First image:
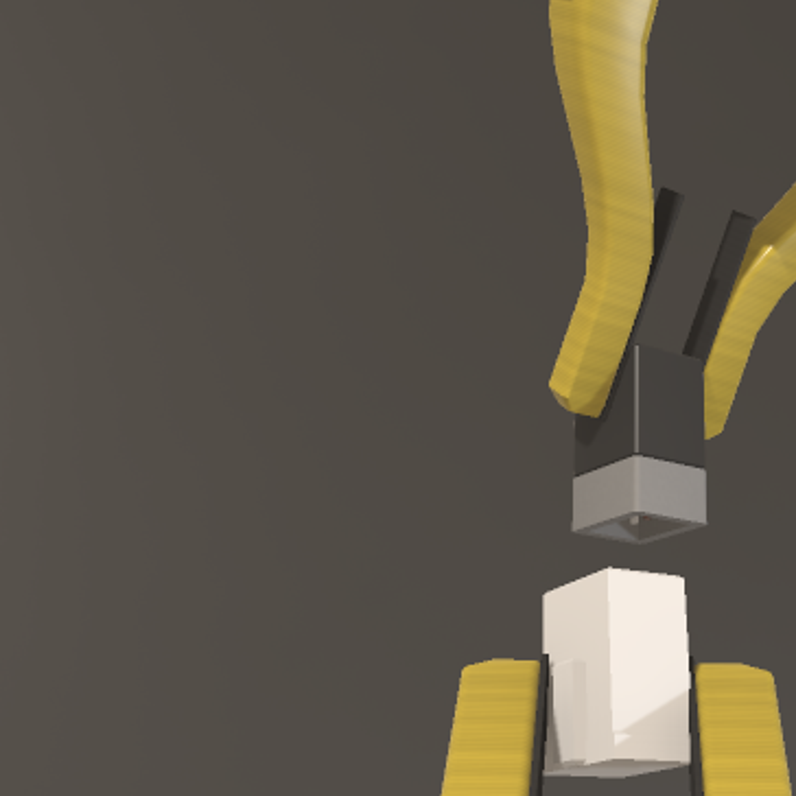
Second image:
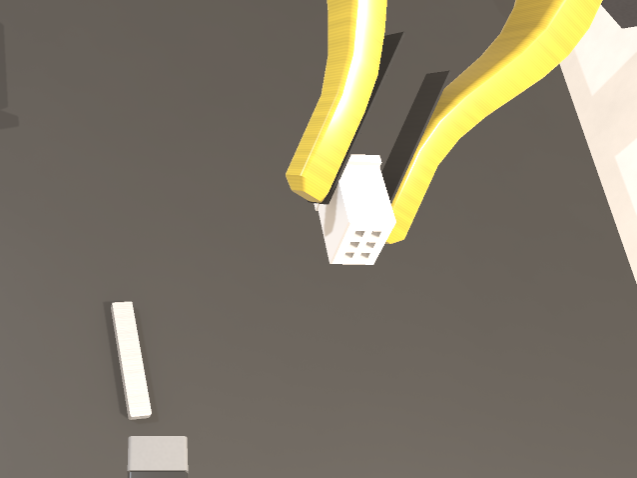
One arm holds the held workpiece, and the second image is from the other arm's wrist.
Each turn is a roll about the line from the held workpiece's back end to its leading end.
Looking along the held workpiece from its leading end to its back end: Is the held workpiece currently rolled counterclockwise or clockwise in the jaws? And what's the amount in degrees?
counterclockwise, 32 degrees

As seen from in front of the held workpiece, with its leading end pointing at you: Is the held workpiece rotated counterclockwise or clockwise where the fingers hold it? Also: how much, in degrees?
counterclockwise, 32 degrees
